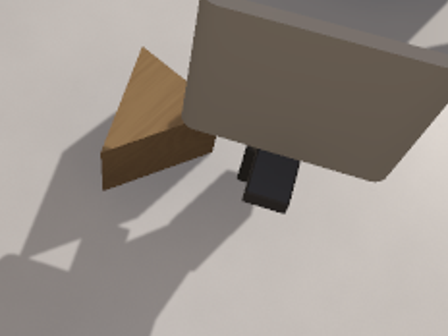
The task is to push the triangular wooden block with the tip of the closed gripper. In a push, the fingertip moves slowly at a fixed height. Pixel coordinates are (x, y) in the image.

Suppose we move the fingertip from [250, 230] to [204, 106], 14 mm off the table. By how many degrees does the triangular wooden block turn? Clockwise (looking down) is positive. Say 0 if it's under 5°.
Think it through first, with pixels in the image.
In the image, it goes mostly up.
The center of mass is at [153, 124].
The push's line passes right of the center of mass.
Pushing up, right of the center of mass, turns it counterclockwise.
Answer: -42
